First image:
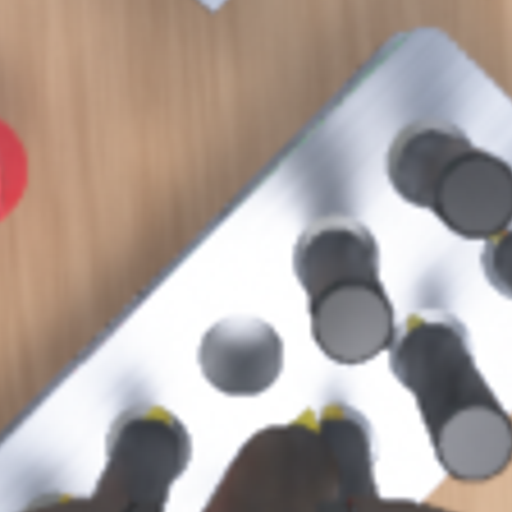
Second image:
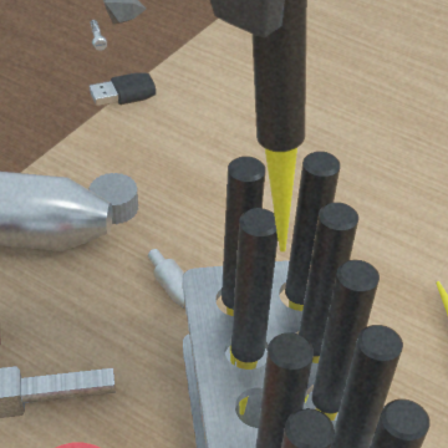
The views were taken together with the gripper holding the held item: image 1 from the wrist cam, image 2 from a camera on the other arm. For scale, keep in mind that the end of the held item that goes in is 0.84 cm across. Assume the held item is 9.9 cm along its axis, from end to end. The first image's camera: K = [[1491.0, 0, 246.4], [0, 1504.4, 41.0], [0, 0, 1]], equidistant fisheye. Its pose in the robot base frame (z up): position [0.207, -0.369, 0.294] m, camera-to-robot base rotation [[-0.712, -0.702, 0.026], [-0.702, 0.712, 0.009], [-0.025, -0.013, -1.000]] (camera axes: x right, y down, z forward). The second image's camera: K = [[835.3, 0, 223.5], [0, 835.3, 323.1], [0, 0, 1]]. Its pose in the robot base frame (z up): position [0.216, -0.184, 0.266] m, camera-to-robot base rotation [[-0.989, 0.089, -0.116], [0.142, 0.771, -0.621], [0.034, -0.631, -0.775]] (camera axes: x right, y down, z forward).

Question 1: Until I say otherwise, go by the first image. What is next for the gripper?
Swing the held item's back end 4° to the right and 4° toward the bottom of the picture, pivoting on its leading end. Shift the held item 10 mm to the left and 5 mm toward the bottom of the picture. Then guide it straight in.
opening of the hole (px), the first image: (241, 355)
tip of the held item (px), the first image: (308, 412)
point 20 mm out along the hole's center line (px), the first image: (237, 380)
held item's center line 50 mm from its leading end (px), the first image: (276, 497)
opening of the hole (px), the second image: (259, 407)
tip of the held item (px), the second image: (282, 249)
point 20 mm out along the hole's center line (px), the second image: (263, 370)
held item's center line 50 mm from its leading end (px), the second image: (280, 98)
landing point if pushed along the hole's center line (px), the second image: (266, 379)
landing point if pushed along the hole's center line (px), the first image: (302, 329)
